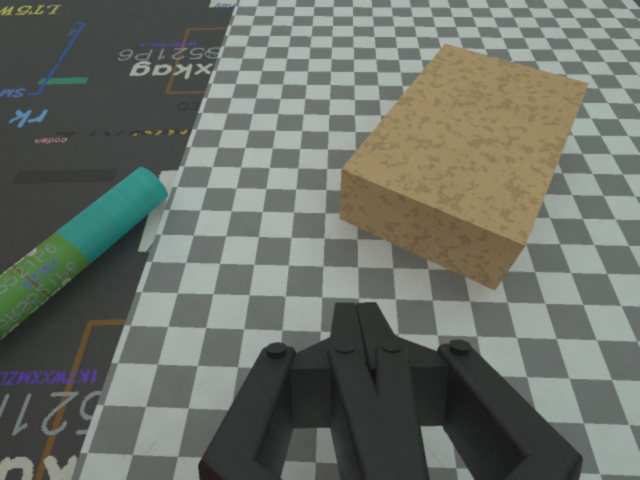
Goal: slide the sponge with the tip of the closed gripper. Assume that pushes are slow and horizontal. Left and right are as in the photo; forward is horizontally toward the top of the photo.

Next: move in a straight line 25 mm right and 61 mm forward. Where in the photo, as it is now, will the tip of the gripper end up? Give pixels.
(412, 179)

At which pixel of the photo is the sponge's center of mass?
(466, 149)

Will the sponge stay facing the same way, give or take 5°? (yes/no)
no
